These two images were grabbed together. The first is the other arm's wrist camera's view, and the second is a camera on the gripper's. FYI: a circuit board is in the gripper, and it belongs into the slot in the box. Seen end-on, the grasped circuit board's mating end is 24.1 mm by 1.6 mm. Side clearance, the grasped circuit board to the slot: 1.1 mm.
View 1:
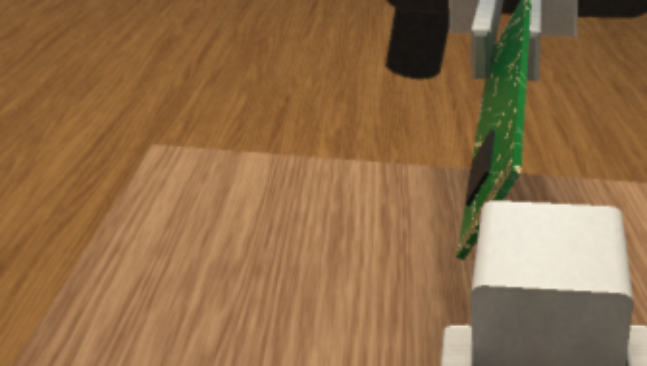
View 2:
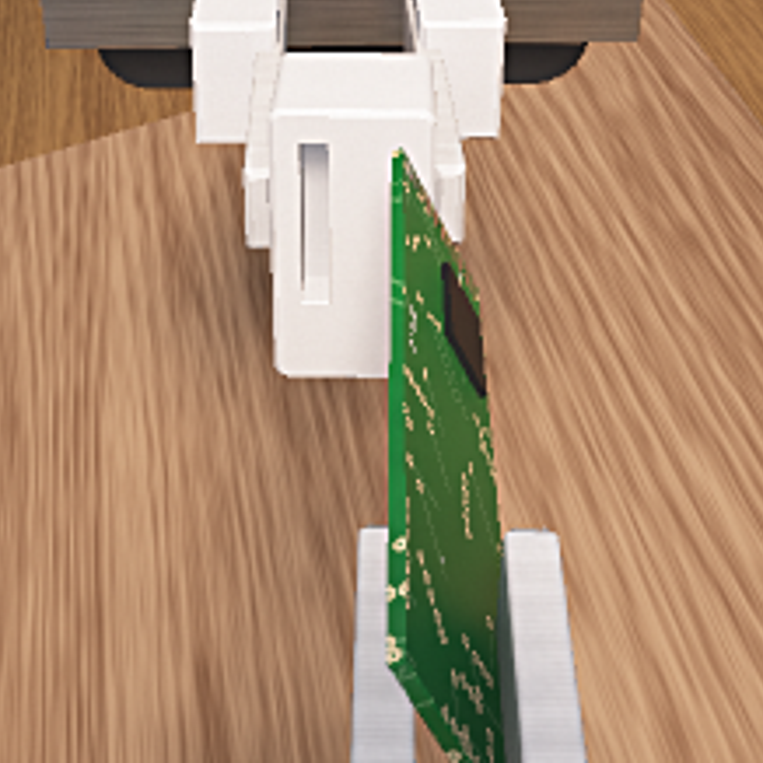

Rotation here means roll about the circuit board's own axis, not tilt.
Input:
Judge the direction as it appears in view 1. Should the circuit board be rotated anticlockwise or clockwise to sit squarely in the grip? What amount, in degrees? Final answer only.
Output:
25° anticlockwise

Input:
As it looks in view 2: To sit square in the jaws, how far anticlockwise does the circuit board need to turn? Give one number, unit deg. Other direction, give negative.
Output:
-25

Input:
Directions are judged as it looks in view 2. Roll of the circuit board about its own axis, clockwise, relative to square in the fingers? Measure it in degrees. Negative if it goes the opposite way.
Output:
-25

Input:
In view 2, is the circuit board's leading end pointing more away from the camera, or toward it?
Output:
Away
